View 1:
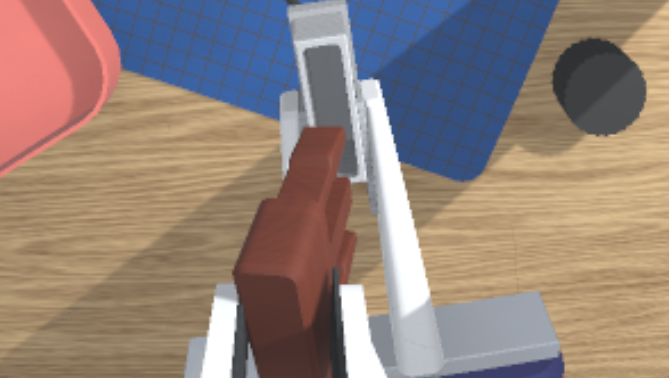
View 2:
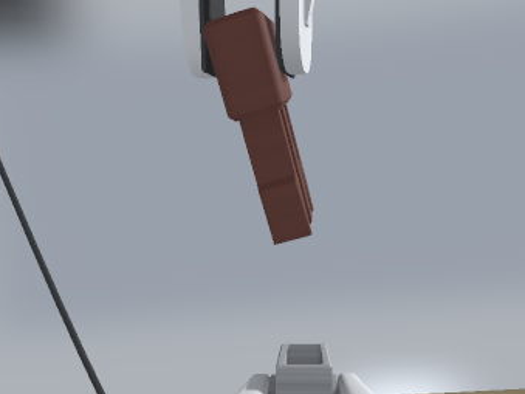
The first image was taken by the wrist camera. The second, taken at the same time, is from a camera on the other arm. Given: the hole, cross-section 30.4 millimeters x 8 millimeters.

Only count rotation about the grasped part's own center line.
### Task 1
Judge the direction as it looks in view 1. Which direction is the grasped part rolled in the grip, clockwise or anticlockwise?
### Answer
Anticlockwise
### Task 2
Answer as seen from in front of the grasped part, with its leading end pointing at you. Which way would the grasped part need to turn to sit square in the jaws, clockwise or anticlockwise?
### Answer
Anticlockwise
